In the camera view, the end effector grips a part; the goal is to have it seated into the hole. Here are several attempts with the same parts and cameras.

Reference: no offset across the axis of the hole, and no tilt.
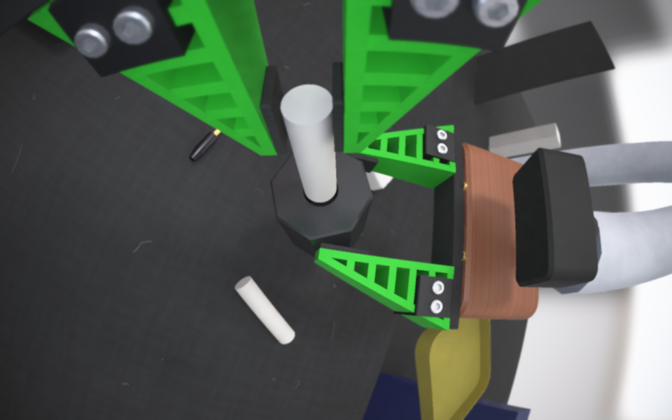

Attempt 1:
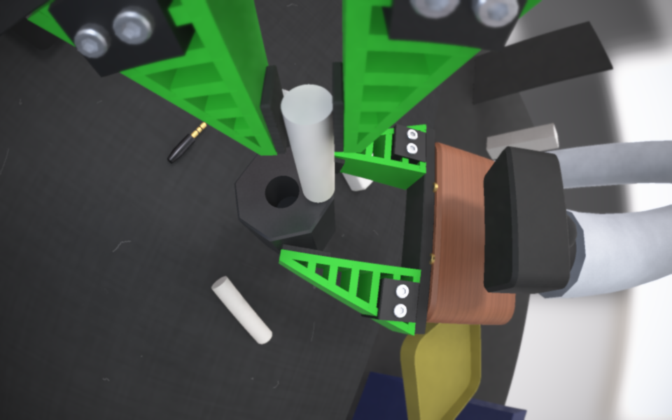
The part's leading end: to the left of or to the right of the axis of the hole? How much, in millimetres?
Right, 14 mm

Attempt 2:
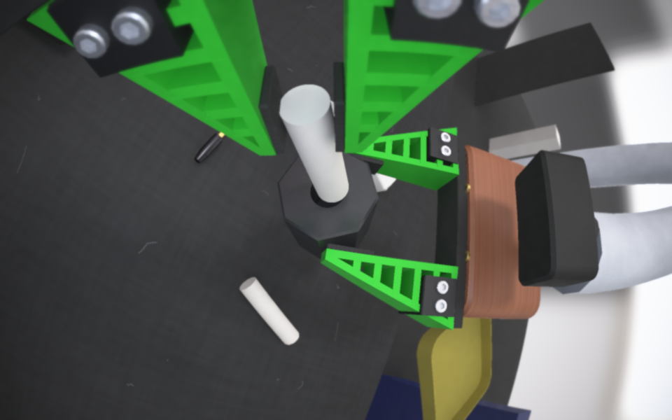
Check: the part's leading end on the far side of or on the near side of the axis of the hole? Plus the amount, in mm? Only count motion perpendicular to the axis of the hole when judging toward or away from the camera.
Near side, 1 mm
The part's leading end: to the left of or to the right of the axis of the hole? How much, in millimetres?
Right, 2 mm

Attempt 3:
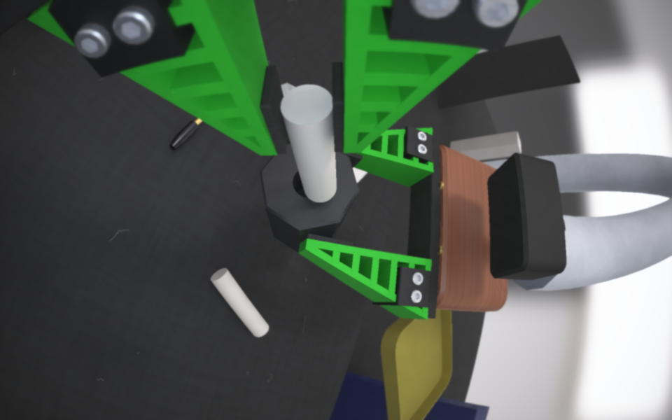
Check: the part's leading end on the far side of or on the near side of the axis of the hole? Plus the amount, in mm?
Near side, 4 mm
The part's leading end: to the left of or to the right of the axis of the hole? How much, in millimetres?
Right, 5 mm

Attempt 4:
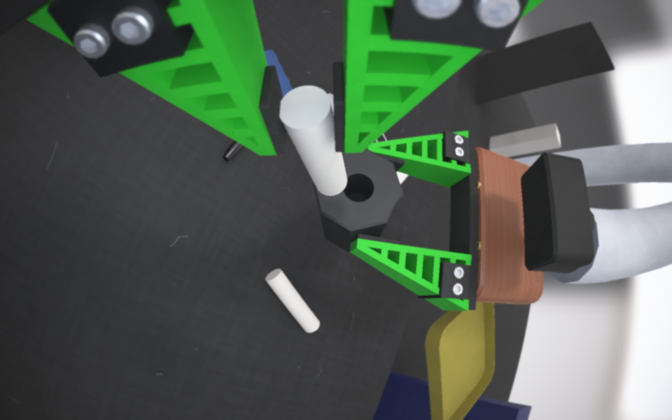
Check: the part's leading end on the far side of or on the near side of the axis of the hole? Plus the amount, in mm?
Near side, 5 mm
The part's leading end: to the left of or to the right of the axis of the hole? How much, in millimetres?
Left, 12 mm
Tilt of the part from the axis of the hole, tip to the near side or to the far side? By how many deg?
Far side, 4.1°

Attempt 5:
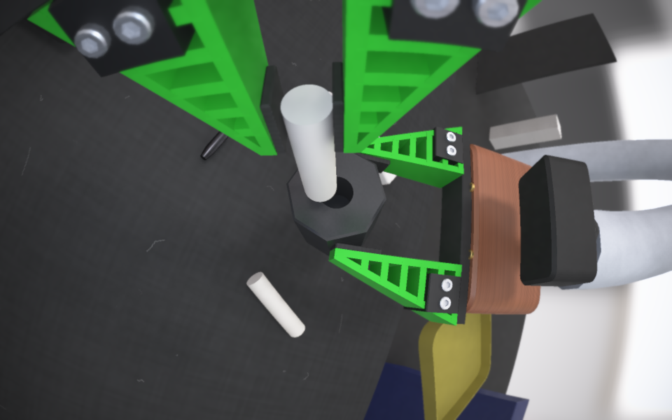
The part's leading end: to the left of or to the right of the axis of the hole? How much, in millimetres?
Left, 6 mm
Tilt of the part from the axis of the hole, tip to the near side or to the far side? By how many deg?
Near side, 1.8°
